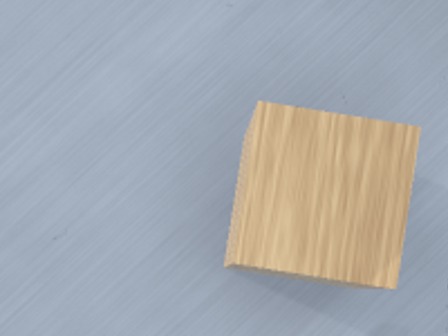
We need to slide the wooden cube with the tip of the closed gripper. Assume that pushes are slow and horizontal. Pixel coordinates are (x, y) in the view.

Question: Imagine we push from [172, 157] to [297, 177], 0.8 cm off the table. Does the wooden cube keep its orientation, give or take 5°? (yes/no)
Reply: no
